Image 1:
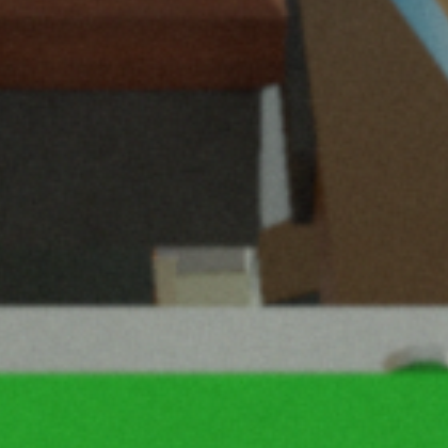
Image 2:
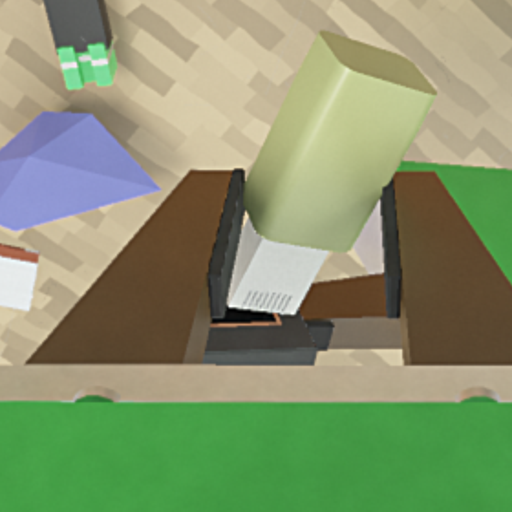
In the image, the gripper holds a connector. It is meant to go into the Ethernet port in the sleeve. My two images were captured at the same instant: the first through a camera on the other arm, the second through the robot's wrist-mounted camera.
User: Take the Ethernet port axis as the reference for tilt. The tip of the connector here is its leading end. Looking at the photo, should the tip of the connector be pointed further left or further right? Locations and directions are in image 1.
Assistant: It should be pointed further right.
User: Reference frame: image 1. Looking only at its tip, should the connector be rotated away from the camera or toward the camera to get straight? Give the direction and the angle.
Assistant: Toward the camera, 12°
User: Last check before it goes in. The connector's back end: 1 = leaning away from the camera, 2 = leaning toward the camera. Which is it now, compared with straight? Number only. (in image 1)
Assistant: 2
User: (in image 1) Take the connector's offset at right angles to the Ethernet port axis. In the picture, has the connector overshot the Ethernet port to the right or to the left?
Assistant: It has overshot to the right.
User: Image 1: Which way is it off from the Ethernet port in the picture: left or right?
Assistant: Right
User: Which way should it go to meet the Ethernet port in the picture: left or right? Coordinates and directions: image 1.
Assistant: Left
